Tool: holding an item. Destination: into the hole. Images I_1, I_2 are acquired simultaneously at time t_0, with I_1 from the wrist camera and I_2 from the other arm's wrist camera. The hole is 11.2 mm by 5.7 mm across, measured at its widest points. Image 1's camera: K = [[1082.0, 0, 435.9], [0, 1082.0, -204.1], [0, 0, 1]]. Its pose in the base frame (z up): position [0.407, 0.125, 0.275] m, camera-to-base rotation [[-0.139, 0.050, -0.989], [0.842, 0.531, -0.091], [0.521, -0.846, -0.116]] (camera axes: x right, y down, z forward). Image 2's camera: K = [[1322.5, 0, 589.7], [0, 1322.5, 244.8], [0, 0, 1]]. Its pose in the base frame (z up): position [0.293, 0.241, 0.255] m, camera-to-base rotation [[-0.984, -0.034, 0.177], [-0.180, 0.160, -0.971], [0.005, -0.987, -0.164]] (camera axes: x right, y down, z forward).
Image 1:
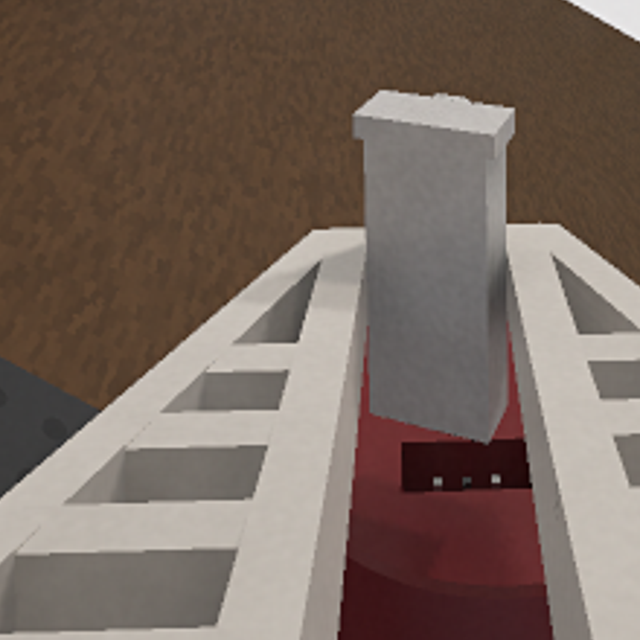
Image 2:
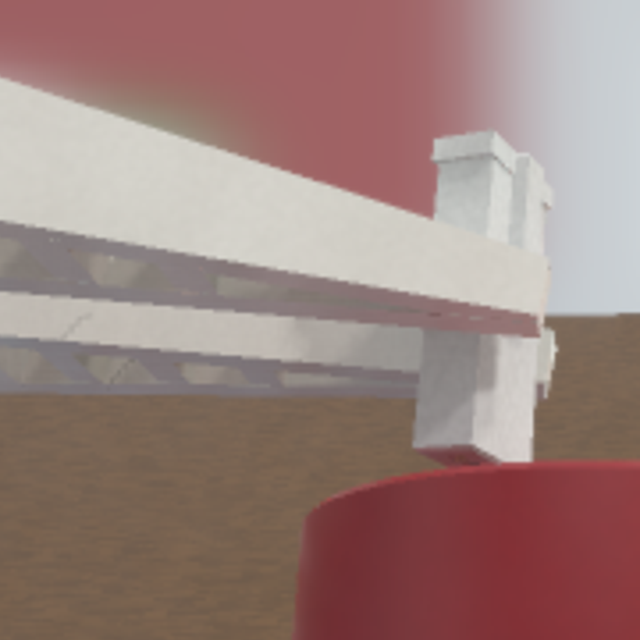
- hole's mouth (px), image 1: [466, 464]

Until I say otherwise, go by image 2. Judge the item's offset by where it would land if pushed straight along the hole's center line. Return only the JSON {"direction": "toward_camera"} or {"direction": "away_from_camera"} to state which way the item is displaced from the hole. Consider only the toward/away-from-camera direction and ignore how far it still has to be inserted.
{"direction": "away_from_camera"}

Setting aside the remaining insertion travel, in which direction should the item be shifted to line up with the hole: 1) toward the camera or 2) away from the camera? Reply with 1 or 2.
1
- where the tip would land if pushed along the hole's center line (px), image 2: [470, 543]
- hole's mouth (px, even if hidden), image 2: [484, 538]

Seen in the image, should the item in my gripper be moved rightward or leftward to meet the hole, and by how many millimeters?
Rightward, 1.0 mm

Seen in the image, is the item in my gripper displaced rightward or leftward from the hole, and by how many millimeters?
Leftward, 1.0 mm
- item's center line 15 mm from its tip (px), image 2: [486, 287]

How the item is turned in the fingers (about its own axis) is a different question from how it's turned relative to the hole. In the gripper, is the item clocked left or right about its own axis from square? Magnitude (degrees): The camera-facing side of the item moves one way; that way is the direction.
left, 22°
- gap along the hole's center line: 6.1 mm

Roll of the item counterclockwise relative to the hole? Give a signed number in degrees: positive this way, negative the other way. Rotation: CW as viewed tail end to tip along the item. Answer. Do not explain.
-22
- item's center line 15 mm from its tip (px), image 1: [436, 242]
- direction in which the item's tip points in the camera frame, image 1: [0.01, 0.99, 0.11]
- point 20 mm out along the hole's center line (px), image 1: [459, 249]
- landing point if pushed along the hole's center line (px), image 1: [441, 476]
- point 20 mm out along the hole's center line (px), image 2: [492, 290]

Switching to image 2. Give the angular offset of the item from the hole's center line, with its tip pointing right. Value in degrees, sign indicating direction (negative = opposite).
-2
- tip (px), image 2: [473, 466]
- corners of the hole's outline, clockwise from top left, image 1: [401, 442], [528, 438], [534, 488], [400, 493]
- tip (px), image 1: [438, 412]
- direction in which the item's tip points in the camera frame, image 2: [-0.04, 0.92, -0.39]

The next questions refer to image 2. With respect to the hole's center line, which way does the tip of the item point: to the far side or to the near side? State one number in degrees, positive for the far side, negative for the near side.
1

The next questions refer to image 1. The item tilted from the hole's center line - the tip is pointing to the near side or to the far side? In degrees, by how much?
near side, 2°

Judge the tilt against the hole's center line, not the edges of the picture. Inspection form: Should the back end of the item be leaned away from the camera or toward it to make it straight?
The back end should be leaned 2° toward the camera.

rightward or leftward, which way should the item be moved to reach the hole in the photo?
rightward

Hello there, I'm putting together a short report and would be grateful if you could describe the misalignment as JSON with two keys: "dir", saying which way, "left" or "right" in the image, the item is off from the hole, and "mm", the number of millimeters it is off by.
{"dir": "left", "mm": 2.2}
